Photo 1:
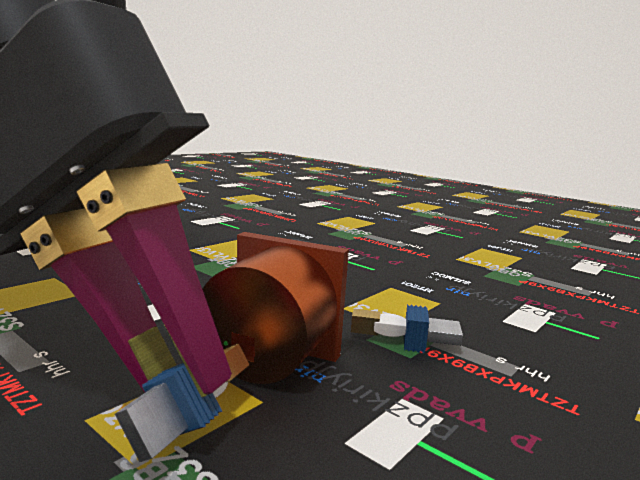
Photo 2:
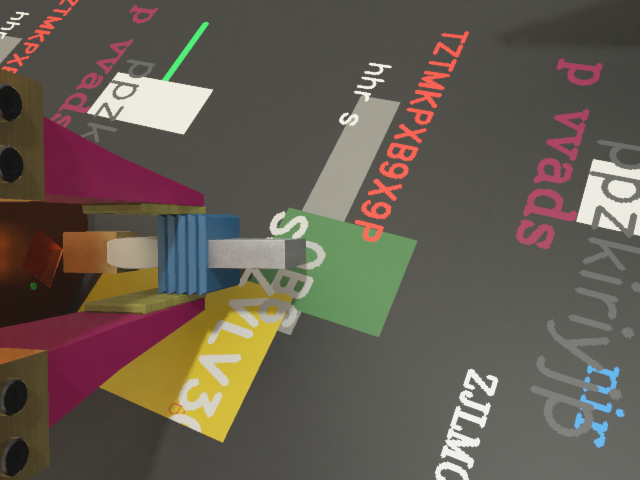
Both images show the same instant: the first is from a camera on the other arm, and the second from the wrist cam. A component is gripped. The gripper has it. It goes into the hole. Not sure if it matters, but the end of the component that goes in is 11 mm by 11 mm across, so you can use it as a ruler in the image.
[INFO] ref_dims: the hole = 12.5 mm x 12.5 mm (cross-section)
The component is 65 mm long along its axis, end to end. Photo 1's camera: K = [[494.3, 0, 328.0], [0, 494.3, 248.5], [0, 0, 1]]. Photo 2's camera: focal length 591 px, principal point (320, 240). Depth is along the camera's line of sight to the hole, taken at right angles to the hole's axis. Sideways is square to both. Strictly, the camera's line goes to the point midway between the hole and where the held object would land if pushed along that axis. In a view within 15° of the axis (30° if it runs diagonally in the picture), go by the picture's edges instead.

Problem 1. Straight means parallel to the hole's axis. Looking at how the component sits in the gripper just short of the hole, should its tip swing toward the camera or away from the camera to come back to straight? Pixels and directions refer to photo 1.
Its tip should swing 2° away from the camera.

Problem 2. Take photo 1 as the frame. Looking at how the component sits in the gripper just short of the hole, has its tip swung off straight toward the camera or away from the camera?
Its tip has swung 2° toward the camera.

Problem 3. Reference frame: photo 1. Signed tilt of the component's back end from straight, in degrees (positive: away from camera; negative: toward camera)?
+2°

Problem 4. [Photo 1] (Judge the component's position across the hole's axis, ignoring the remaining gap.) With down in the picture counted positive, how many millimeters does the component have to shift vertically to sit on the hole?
-1.5 mm

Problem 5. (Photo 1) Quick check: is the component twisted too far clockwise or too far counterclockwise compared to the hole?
counterclockwise

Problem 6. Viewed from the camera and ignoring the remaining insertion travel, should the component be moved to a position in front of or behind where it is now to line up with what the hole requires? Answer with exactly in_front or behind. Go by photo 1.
behind

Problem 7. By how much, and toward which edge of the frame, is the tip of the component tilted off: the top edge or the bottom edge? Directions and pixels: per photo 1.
2° toward the bottom edge
